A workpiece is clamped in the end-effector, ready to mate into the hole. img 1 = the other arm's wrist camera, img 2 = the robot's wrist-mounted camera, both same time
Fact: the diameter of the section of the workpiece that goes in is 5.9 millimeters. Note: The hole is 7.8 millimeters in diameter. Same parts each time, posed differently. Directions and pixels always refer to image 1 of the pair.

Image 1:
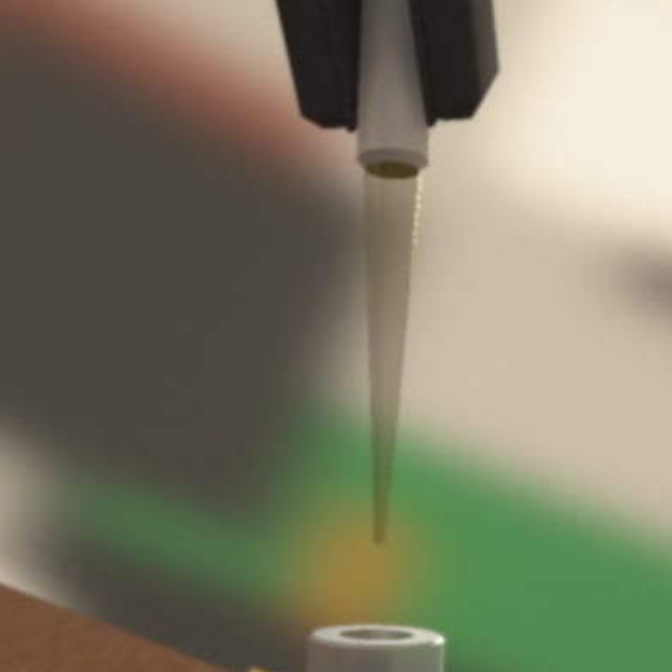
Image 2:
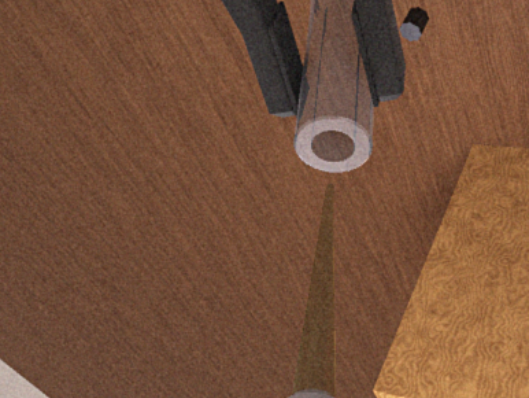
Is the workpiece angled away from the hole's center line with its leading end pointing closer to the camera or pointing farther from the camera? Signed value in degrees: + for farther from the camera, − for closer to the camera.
0

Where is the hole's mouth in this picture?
[376, 634]

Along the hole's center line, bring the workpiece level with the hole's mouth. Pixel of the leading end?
[376, 634]

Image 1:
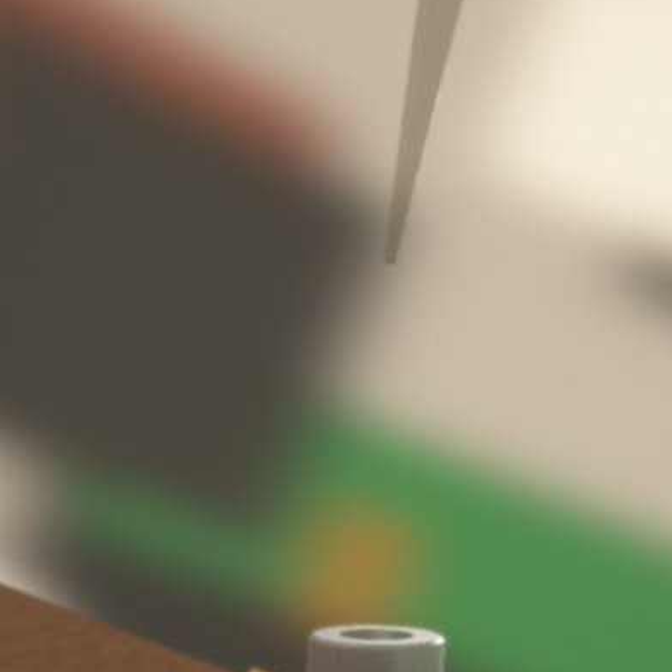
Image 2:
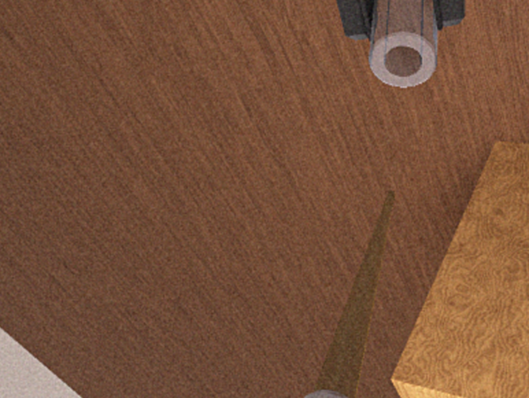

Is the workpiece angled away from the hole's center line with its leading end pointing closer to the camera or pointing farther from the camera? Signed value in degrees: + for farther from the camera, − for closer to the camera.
3

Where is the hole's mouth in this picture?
[376, 634]

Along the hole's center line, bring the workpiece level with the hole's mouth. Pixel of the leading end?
[376, 638]

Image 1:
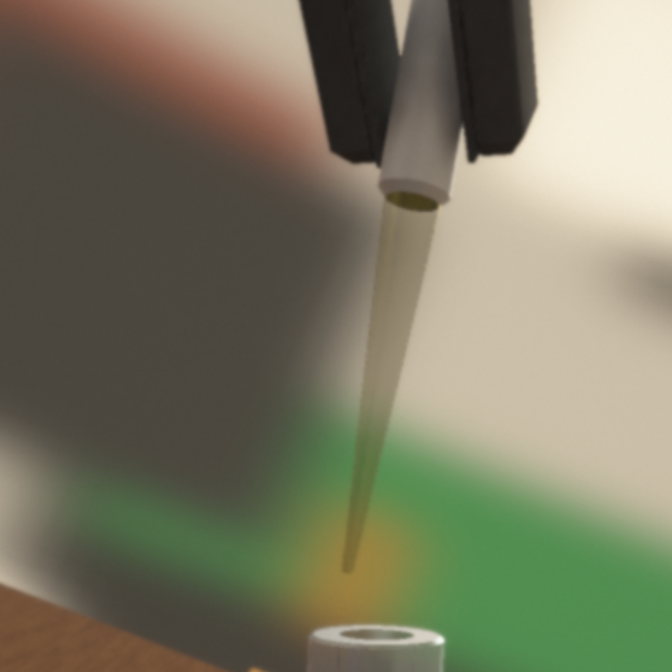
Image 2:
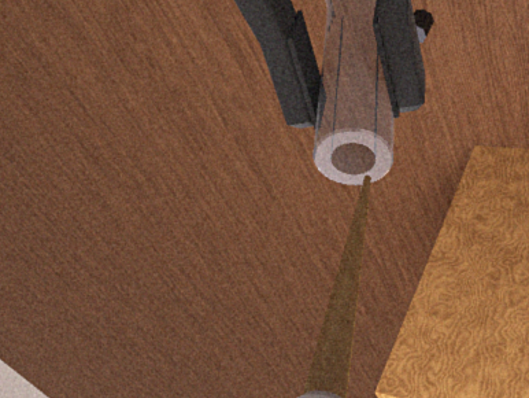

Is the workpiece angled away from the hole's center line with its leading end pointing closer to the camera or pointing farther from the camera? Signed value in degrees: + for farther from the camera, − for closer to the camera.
-2

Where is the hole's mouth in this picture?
[376, 634]

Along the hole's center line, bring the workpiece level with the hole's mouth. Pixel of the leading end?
[344, 636]

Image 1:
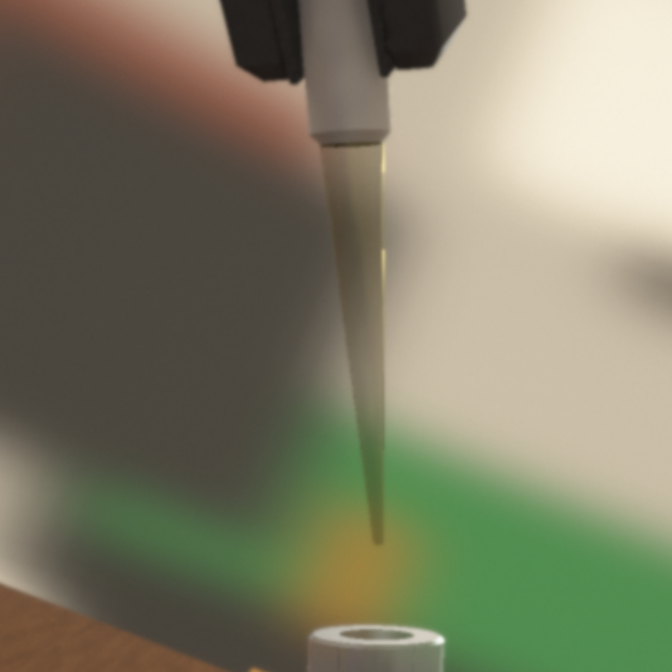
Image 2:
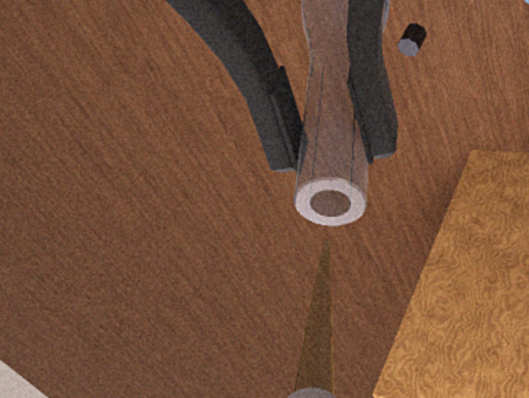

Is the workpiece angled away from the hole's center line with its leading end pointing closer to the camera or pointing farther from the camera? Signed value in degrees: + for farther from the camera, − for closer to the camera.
16

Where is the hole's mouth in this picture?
[376, 634]

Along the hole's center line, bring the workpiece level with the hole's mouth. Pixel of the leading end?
[375, 635]

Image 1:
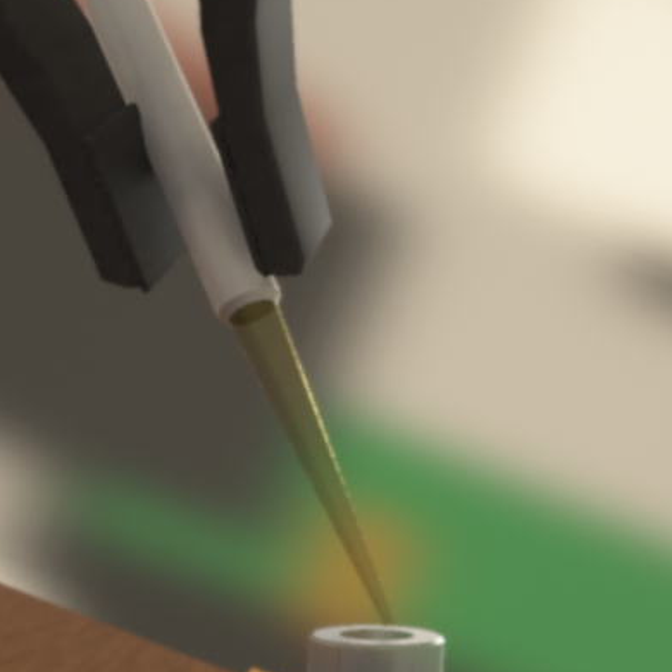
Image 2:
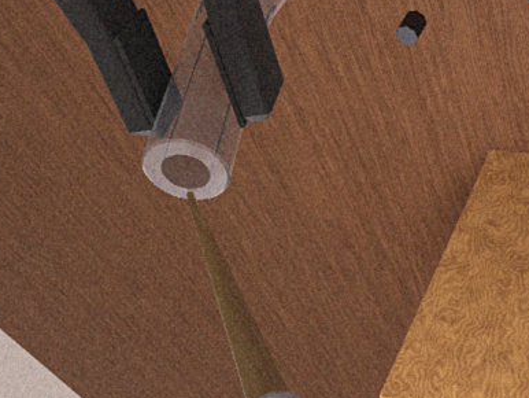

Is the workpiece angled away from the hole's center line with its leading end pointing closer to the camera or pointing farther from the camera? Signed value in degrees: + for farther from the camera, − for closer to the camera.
-11

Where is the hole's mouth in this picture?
[376, 634]

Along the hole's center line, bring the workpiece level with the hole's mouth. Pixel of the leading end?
[390, 628]

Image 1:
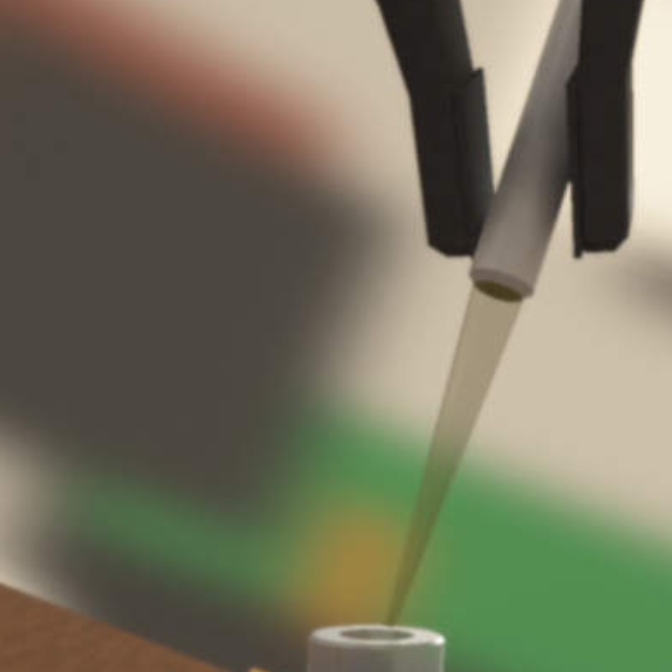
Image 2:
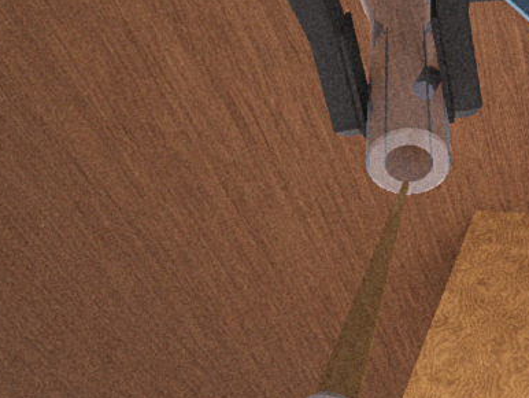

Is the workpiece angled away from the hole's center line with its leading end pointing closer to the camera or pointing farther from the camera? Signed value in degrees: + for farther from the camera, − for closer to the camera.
-5

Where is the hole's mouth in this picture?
[376, 634]

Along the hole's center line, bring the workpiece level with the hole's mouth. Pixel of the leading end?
[389, 629]
